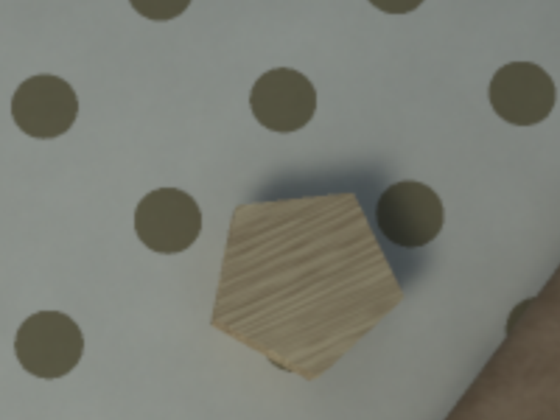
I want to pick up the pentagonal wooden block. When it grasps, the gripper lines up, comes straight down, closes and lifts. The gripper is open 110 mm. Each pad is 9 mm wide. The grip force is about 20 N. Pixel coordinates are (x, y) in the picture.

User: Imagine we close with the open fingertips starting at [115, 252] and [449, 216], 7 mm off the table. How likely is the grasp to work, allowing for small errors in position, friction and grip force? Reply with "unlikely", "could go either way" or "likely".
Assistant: likely
